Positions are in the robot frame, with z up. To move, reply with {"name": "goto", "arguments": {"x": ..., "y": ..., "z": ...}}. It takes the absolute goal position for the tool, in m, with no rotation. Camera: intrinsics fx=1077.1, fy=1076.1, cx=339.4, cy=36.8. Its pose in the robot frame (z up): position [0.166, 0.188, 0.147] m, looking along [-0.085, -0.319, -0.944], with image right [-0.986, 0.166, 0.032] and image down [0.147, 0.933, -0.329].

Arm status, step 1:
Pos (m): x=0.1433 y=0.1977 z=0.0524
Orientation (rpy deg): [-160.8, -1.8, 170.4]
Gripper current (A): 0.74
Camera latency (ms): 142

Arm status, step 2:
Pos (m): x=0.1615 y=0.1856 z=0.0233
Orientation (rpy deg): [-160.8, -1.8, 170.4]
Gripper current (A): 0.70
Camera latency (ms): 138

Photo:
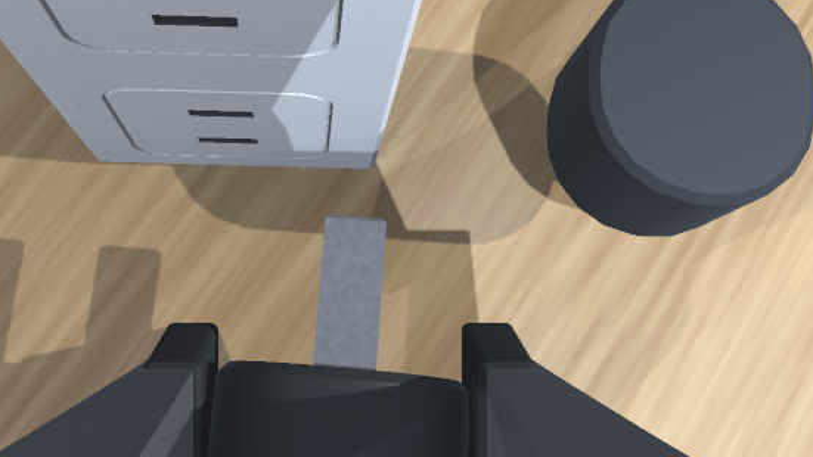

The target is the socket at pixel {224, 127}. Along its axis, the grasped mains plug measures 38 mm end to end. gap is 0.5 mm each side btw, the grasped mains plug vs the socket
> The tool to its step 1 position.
{"name": "goto", "arguments": {"x": 0.1433, "y": 0.1977, "z": 0.0524}}
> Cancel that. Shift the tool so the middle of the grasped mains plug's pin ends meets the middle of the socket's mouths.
{"name": "goto", "arguments": {"x": 0.1743, "y": 0.1706, "z": 0.0175}}
